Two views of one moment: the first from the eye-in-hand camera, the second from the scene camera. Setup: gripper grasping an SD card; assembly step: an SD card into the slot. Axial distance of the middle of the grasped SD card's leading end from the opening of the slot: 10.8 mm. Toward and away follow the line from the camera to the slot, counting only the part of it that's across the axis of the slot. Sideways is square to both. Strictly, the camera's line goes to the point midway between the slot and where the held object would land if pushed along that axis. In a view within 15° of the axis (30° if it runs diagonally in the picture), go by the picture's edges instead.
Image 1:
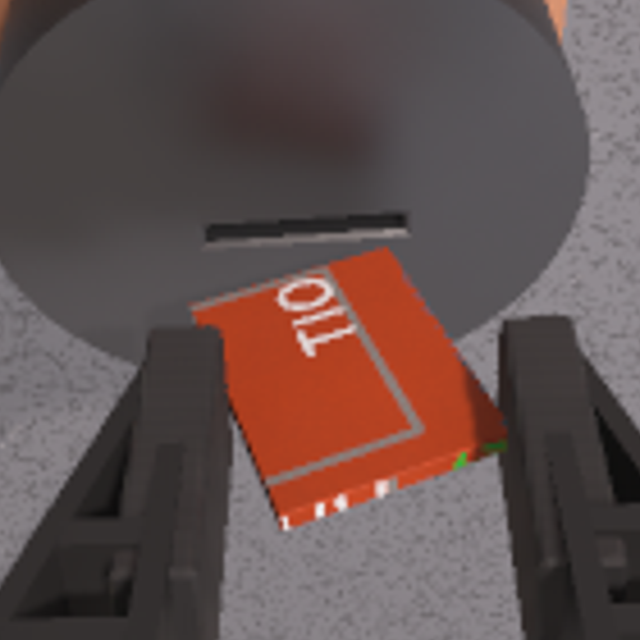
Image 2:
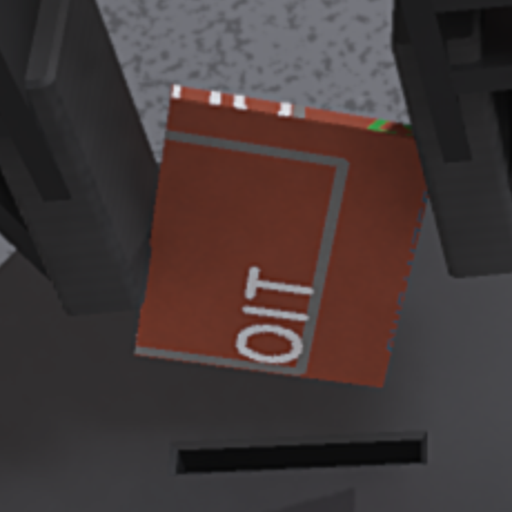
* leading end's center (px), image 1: (291, 281)
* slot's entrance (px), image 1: (305, 230)
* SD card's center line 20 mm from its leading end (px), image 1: (354, 396)
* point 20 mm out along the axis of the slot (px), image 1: (315, 364)
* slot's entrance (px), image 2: (298, 453)
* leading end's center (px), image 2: (260, 365)
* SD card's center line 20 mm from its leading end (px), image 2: (289, 213)
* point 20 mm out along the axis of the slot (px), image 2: (264, 337)
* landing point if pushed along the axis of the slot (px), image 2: (279, 426)
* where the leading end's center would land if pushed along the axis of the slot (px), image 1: (286, 212)

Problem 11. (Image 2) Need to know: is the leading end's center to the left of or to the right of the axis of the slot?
left

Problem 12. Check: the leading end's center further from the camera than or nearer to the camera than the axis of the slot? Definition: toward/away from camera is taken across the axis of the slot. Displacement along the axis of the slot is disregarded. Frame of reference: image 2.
further

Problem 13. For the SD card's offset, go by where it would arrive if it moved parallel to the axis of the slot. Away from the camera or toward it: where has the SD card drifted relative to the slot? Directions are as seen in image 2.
Away from it

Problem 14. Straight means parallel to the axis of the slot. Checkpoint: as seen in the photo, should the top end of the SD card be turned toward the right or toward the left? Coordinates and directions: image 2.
left

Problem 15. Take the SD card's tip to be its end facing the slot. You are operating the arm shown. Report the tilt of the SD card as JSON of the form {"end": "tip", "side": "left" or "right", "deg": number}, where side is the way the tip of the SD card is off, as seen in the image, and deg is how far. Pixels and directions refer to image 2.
{"end": "tip", "side": "left", "deg": 19}

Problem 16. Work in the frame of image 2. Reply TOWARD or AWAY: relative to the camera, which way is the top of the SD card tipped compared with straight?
AWAY

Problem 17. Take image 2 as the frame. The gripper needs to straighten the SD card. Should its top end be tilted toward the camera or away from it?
toward

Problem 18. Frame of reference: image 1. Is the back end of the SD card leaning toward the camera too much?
Yes

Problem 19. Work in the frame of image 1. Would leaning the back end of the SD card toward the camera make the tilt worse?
Yes

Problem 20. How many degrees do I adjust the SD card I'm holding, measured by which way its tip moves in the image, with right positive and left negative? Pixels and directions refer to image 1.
17°

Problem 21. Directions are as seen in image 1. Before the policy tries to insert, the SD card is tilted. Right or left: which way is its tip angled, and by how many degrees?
Left, 17 degrees
